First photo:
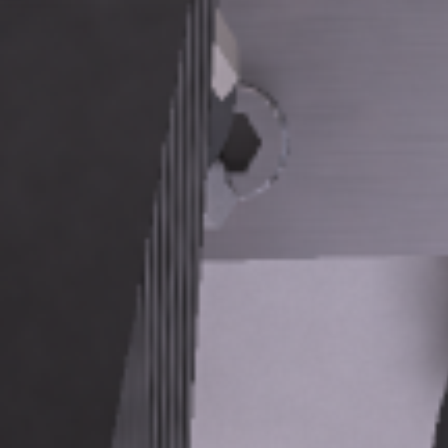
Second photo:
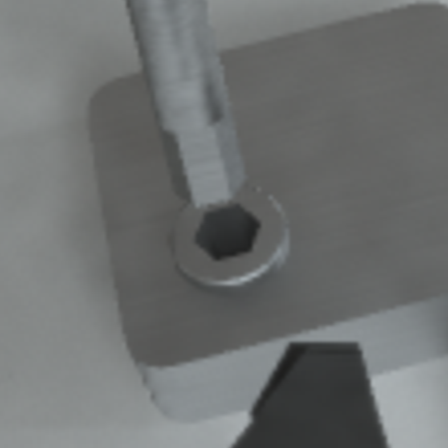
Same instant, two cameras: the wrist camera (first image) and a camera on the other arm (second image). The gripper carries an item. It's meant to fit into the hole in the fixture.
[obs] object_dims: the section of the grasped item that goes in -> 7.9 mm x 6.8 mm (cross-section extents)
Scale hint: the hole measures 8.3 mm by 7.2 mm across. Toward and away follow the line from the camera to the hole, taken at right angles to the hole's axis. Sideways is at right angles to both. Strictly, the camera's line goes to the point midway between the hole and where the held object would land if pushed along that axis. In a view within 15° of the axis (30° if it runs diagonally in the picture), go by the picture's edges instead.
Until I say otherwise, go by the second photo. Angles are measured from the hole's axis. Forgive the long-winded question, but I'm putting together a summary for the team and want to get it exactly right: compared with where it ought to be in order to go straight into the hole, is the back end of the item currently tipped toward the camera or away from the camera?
Away

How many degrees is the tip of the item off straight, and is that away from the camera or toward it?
19°, toward the camera

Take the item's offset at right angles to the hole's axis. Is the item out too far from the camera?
No

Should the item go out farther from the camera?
Yes

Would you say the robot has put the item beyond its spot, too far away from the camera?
No
